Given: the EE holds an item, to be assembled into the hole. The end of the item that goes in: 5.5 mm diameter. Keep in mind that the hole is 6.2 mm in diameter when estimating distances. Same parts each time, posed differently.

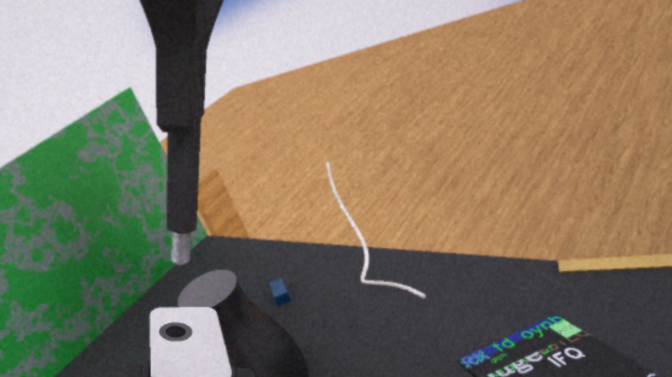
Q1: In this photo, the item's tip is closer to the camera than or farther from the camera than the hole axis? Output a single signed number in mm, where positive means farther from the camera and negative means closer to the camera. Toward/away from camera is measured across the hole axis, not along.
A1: 8.1

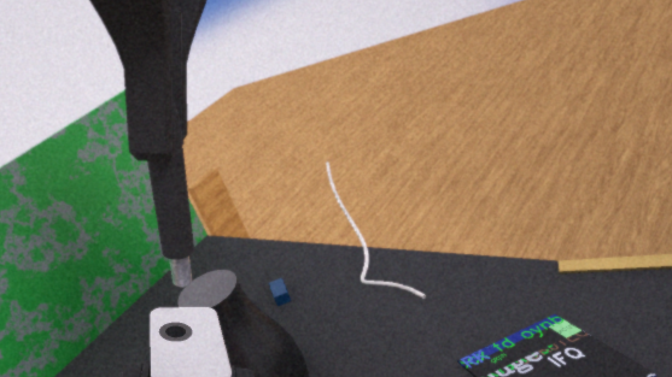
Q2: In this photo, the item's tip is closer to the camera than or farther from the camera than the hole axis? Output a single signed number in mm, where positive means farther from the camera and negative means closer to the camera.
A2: -0.3

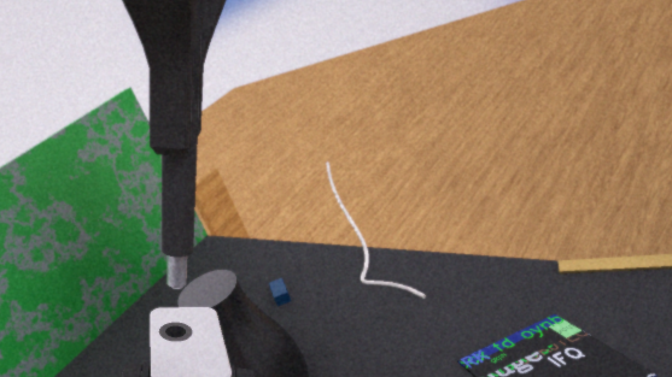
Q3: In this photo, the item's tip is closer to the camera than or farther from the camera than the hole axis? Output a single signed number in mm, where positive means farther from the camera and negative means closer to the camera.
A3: 0.0

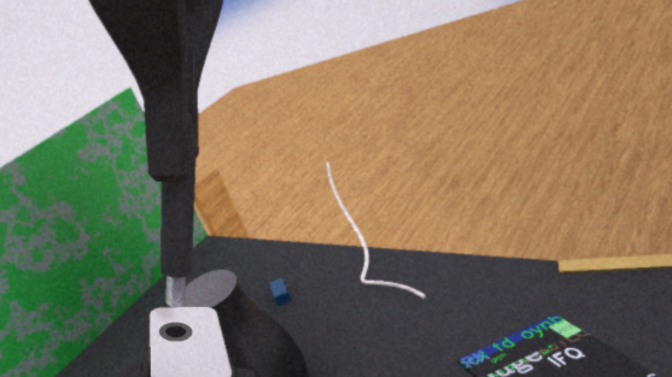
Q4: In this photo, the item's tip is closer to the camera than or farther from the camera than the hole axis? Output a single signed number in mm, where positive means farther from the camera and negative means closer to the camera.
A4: 0.0

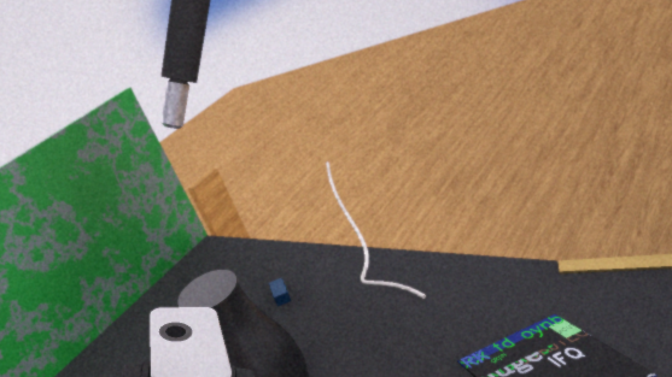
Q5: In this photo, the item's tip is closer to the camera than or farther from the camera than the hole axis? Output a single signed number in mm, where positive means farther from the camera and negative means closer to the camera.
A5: 1.7
